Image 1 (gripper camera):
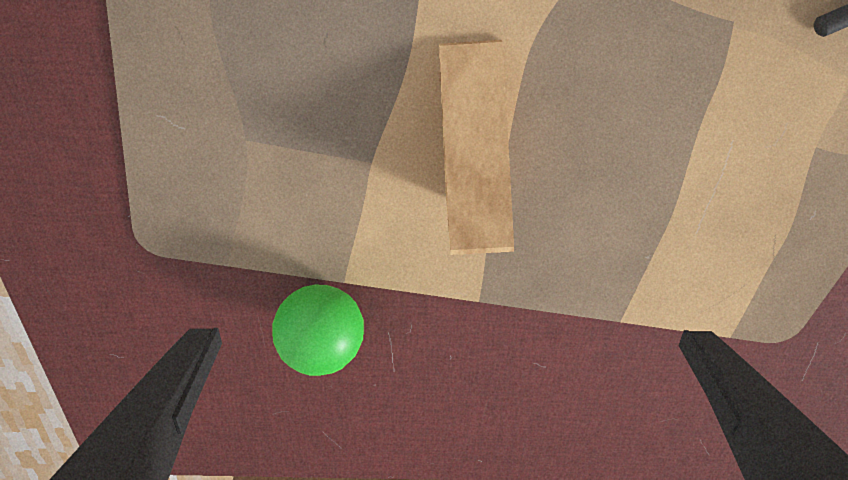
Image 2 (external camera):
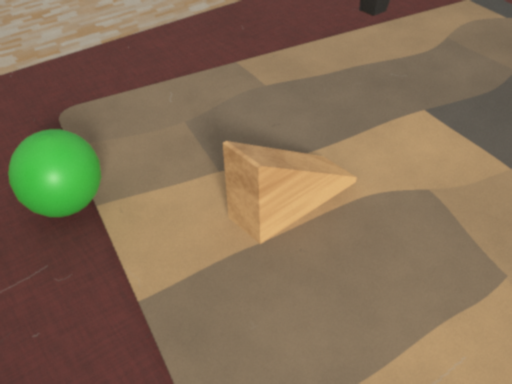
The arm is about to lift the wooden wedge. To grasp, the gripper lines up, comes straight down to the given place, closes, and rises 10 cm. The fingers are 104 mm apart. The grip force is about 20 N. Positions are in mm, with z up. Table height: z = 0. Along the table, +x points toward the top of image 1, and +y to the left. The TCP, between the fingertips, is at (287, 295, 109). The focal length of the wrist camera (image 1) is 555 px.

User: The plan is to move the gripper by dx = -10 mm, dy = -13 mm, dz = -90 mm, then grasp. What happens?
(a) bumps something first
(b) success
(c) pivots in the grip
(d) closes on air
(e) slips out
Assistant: b
